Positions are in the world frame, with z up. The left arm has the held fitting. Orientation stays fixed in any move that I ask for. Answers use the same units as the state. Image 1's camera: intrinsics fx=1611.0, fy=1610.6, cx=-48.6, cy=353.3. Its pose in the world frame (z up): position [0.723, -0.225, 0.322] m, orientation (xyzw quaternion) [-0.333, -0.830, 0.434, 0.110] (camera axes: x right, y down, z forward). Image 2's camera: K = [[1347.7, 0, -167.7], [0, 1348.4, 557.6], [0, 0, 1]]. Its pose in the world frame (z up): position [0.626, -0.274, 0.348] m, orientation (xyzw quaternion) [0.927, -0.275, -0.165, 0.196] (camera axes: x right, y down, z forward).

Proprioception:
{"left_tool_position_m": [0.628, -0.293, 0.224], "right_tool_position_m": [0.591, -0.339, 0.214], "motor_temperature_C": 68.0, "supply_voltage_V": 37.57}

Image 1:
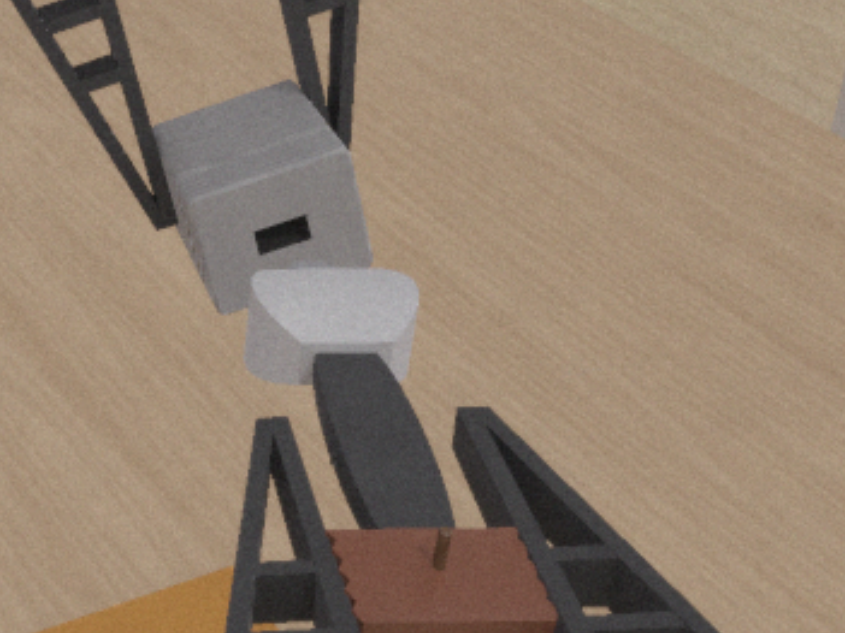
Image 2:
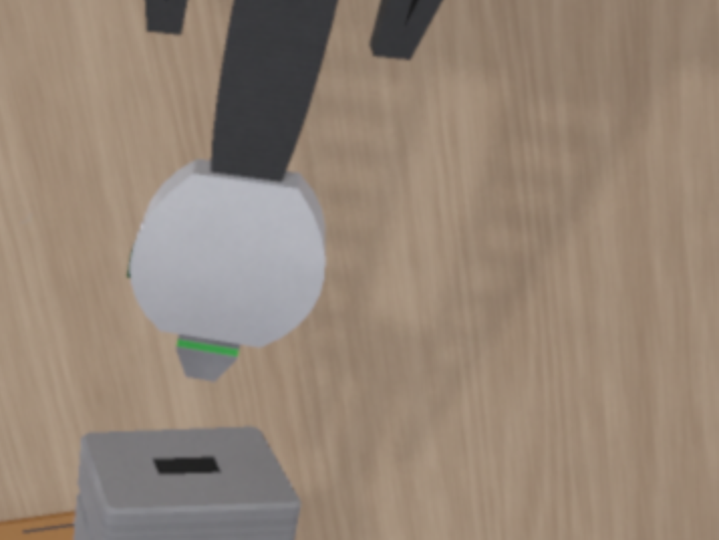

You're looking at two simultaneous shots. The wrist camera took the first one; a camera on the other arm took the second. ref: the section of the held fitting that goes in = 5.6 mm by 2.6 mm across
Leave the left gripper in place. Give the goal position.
[0.628, -0.293, 0.224]
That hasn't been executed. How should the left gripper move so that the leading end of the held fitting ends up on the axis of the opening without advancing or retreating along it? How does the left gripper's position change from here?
[0.000, 0.000, -0.001]
